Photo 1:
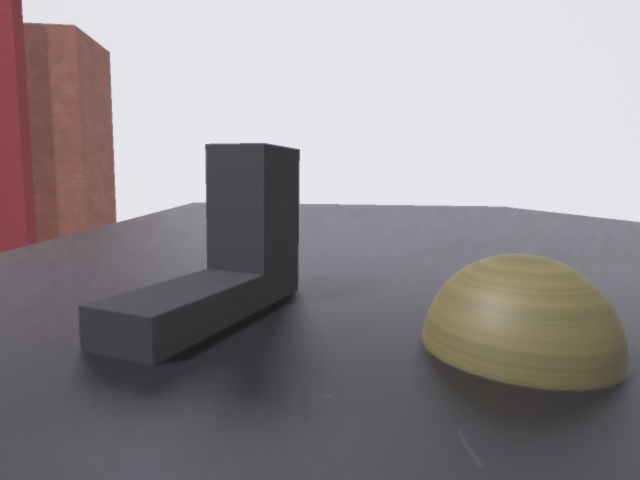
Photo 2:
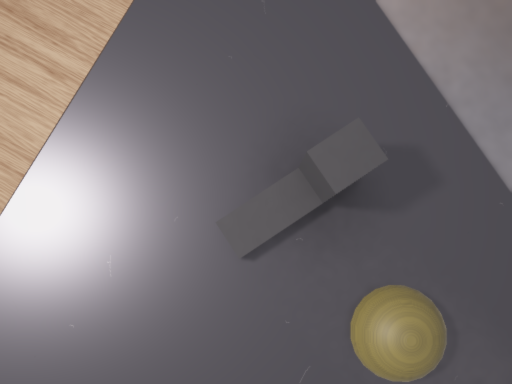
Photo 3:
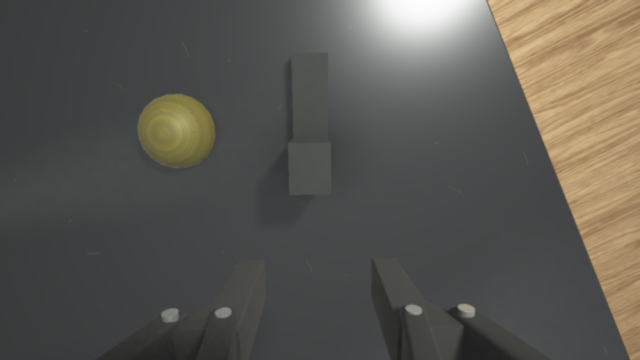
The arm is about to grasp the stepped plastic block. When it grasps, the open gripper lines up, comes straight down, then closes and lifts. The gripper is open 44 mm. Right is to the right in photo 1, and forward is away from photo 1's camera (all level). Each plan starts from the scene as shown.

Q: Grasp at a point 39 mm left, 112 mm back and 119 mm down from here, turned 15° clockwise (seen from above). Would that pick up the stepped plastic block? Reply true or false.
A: false

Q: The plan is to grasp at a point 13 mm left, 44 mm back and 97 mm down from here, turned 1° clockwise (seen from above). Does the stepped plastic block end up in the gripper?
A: Yes

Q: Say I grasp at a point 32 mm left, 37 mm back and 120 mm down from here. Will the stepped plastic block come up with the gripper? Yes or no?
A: No

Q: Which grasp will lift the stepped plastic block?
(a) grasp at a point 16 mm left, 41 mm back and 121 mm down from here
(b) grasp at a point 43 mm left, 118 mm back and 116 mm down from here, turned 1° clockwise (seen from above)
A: (a)

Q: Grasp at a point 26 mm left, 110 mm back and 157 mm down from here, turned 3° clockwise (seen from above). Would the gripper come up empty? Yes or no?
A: Yes

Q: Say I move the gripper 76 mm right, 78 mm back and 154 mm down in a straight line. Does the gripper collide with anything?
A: Yes

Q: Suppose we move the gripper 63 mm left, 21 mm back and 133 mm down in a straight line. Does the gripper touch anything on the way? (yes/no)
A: yes

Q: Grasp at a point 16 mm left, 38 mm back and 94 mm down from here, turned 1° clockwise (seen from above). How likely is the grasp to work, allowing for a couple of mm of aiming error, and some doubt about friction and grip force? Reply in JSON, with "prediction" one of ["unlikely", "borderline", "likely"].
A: {"prediction": "borderline"}

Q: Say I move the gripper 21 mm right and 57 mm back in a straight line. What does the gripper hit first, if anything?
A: Nothing

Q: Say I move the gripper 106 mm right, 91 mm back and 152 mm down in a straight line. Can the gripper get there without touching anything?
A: No.
